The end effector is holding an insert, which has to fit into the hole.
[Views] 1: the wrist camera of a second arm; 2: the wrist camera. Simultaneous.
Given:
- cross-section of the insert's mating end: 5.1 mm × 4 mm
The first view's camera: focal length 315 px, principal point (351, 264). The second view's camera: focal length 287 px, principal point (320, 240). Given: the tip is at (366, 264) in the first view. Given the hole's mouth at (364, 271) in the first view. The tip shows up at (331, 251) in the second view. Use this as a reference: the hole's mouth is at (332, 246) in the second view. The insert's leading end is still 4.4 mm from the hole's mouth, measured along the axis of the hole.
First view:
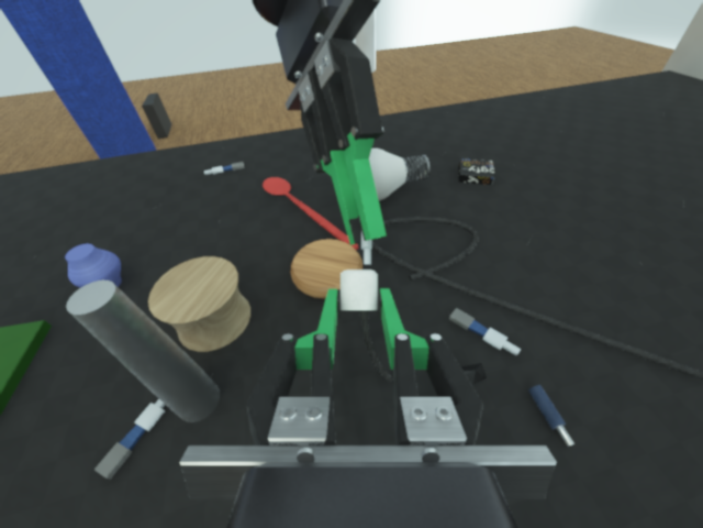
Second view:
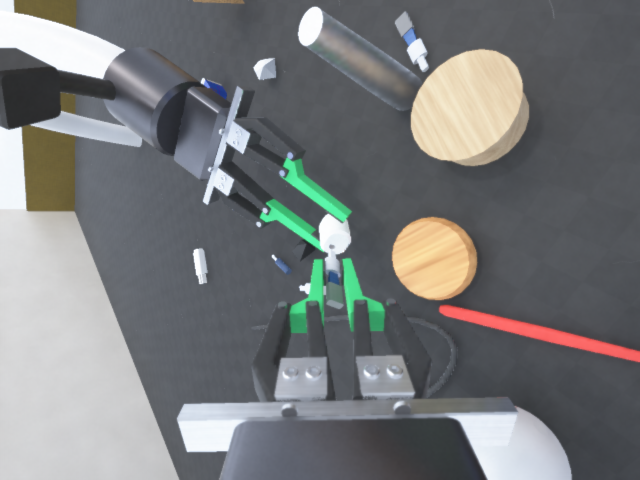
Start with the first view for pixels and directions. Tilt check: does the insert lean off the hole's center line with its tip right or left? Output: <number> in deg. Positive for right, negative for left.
0
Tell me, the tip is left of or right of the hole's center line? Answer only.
right
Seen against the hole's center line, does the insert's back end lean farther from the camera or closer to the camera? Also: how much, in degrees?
closer, 3°
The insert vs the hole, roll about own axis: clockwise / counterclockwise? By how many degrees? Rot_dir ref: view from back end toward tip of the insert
Can't tell exactly from this view: somewhere between 21° clockwise and 16° counterclockwise. A closer look or another angle would help.
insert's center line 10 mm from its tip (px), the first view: (366, 248)
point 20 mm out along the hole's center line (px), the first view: (363, 239)
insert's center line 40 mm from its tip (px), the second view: (334, 293)
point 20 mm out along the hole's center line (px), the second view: (334, 265)
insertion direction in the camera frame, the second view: [-0.05, -0.62, 0.78]
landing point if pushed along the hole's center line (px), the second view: (331, 248)
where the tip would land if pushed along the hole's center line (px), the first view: (366, 271)
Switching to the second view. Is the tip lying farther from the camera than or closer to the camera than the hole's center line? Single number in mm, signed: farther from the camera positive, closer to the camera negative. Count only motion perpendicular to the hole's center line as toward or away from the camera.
+1.3
